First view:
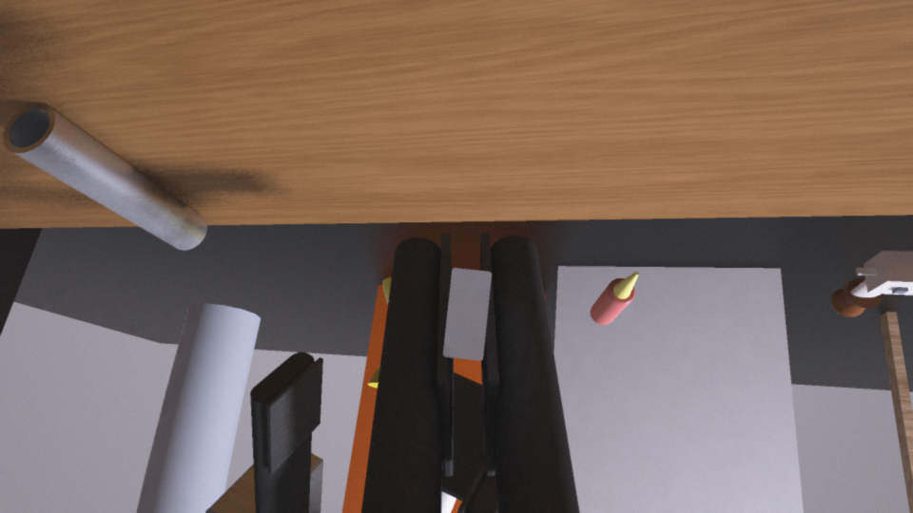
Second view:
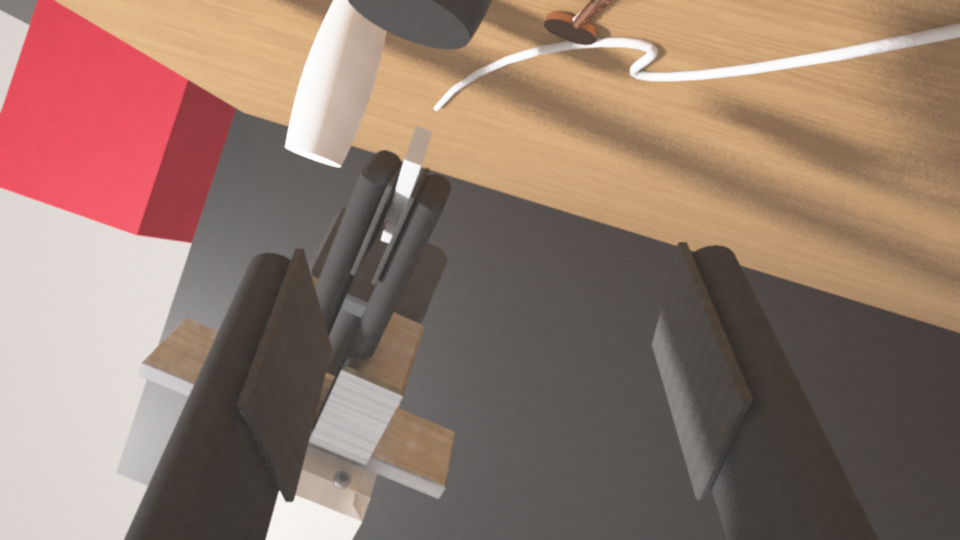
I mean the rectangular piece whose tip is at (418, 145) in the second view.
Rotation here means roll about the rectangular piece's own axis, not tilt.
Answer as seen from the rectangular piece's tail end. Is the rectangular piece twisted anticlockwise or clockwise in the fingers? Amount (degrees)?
7° clockwise
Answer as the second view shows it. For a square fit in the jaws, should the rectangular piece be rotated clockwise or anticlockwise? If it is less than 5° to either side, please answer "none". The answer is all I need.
Clockwise
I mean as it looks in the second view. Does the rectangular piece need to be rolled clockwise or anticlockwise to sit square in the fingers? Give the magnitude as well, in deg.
7° clockwise
